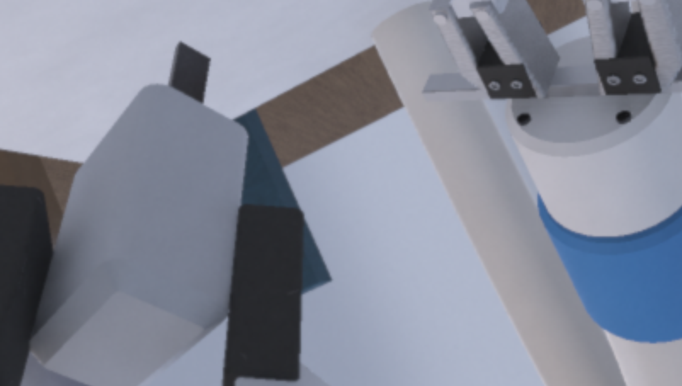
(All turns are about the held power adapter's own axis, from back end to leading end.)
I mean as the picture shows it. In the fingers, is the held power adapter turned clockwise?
yes

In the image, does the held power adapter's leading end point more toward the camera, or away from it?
away
